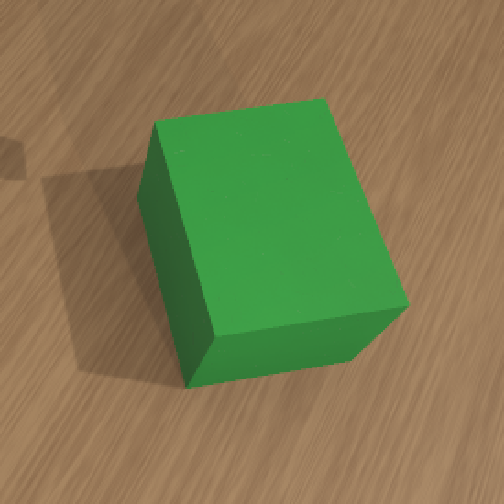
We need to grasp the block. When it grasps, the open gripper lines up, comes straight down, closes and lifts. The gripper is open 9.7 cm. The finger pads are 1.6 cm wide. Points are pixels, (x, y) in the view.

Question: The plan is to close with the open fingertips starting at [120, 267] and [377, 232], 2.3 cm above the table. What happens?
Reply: It's held firmly, and lifts cleanly.
